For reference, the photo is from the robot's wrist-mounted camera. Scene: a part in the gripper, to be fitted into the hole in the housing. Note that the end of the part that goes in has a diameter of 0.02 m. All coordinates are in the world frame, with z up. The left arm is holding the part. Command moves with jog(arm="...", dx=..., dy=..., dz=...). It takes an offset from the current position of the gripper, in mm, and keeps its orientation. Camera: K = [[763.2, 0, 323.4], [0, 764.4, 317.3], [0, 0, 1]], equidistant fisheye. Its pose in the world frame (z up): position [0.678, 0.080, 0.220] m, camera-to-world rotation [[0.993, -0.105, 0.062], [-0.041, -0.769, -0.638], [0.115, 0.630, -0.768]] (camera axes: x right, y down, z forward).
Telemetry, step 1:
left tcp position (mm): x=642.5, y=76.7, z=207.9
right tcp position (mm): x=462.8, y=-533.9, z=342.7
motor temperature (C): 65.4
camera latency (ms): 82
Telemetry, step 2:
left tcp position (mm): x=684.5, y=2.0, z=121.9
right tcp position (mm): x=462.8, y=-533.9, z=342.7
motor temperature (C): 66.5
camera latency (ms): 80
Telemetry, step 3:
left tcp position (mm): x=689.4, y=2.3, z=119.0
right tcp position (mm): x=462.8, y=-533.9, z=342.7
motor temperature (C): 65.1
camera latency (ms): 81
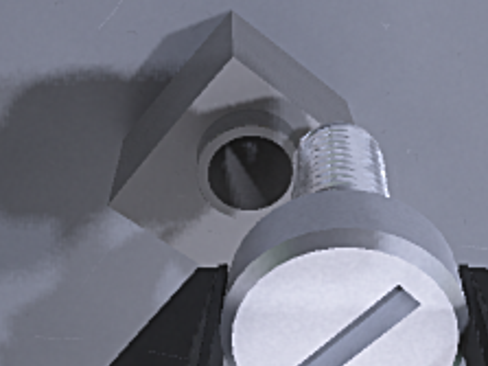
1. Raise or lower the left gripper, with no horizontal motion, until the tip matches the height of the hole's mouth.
jog(arm="left", dx=0.0, dy=0.0, dz=-18.1)

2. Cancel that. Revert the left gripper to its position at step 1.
jog(arm="left", dx=-46.9, dy=74.4, dz=88.9)

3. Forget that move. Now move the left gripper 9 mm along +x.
jog(arm="left", dx=9.0, dy=0.0, dz=0.0)
